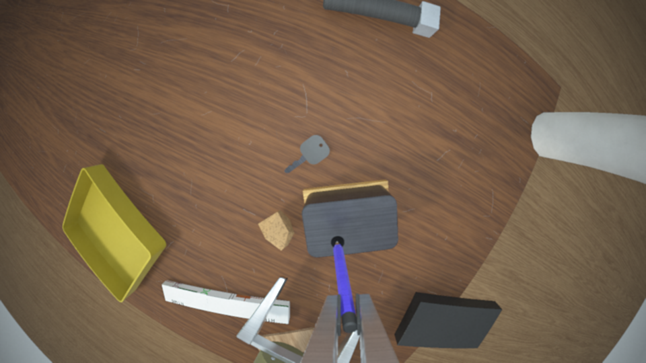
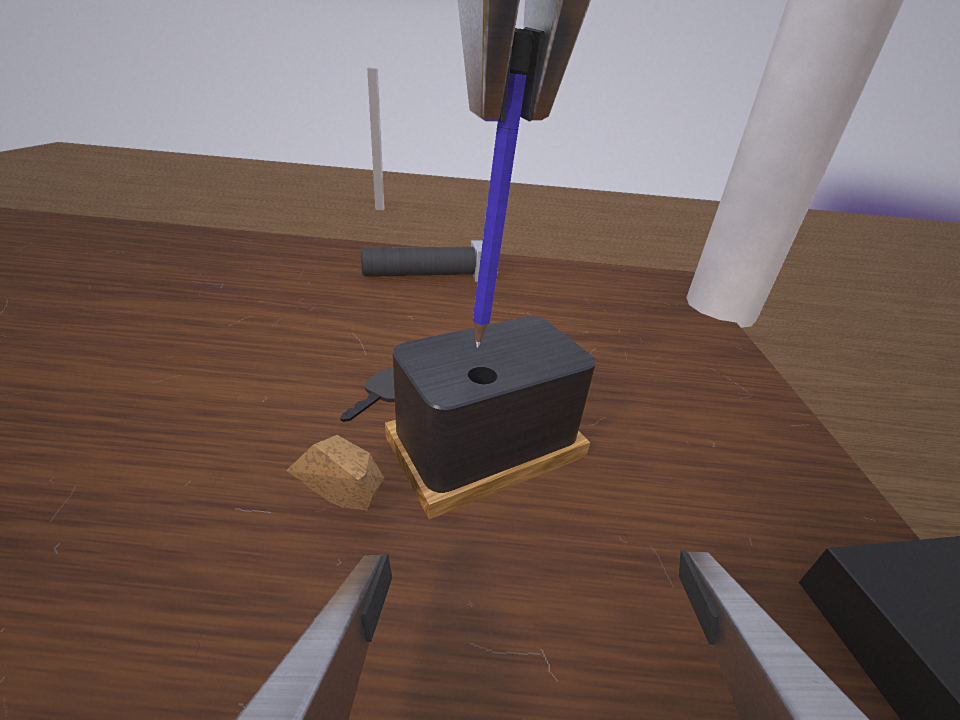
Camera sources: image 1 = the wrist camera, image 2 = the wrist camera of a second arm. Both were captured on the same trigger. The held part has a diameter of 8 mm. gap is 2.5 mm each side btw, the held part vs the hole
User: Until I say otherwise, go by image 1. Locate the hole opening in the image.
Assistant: (337, 242)
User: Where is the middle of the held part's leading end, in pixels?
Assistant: (336, 241)
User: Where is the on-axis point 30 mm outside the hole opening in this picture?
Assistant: (338, 256)
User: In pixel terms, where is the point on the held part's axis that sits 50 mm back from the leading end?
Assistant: (341, 270)
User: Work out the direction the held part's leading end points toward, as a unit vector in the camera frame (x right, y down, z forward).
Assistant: [-0.01, -0.22, 0.98]
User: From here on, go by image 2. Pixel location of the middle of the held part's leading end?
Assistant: (477, 347)
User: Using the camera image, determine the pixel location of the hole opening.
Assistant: (482, 375)
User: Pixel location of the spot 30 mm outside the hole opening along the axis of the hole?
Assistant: (488, 314)
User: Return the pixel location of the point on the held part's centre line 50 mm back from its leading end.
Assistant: (493, 233)
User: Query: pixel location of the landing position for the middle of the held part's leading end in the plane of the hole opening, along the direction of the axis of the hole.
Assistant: (475, 368)
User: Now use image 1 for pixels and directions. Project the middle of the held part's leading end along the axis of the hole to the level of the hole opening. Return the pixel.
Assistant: (336, 237)
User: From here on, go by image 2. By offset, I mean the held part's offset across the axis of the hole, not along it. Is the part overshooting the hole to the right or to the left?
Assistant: left
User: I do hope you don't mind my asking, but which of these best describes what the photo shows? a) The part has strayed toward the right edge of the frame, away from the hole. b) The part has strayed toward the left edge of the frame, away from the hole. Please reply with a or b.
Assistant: b
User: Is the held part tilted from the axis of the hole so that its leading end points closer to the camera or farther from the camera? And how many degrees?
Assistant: closer, 0.5°
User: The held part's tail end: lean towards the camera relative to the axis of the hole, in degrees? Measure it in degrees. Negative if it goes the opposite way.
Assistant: -0.5
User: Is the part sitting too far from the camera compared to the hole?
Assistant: Yes
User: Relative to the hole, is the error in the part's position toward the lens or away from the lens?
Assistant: Away from the lens
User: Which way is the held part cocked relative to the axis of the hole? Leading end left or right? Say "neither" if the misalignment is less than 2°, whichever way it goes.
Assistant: left
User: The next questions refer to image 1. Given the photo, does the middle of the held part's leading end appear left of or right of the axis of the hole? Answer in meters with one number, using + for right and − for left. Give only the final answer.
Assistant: -0.0007
